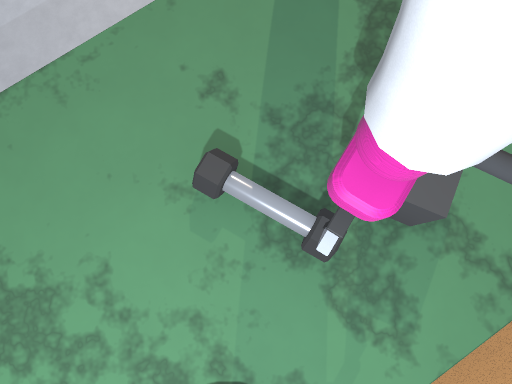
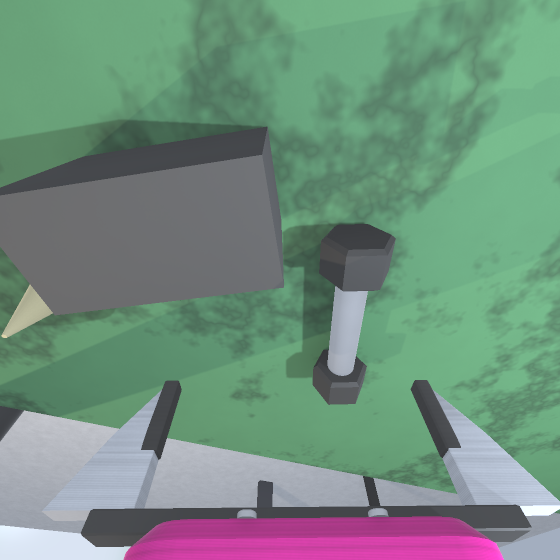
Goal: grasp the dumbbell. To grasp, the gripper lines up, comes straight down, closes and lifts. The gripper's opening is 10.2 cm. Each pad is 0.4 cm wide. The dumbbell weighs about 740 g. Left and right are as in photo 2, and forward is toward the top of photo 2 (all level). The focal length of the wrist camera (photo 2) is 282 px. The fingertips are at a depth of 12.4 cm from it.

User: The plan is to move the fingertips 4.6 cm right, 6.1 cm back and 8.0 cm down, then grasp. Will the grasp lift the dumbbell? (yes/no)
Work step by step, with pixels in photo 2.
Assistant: Open fingertips: [281, 343] and [408, 343]
Their height above the table: 3.6 cm
Way in: clear.
Between the pads: nothing. They close 0.2 cm short of it.
Answer: no

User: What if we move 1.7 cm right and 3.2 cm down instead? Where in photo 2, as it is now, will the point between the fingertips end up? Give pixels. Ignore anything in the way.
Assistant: [325, 332]

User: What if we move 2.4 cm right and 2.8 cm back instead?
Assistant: [343, 418]

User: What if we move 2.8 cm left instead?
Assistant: [234, 384]

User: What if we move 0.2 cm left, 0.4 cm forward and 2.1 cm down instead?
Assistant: [290, 342]

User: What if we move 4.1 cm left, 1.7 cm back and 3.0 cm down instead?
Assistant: [219, 357]

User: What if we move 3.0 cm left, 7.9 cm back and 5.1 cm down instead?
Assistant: [249, 390]

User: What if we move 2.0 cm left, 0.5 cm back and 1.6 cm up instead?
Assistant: [250, 426]

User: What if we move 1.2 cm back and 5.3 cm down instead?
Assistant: [291, 320]
